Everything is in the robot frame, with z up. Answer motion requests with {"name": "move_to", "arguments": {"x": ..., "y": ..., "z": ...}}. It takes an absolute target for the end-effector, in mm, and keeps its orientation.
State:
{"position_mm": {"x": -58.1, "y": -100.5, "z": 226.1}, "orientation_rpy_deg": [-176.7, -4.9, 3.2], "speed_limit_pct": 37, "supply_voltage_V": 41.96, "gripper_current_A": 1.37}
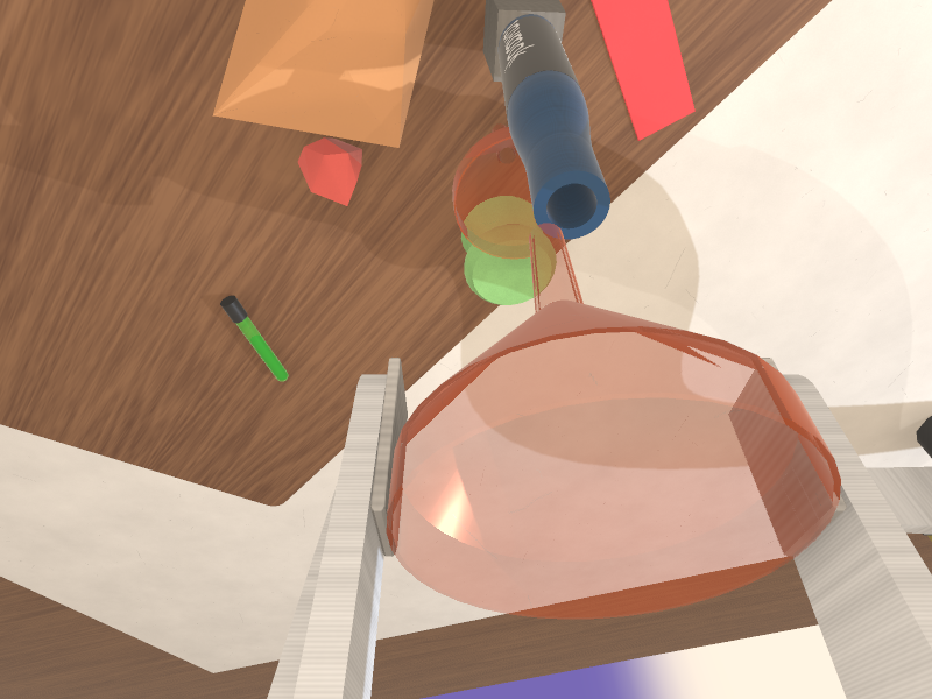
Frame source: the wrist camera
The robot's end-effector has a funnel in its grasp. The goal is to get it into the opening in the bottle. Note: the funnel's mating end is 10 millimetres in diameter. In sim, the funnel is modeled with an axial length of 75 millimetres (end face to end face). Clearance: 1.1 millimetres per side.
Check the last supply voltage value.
41.96 V
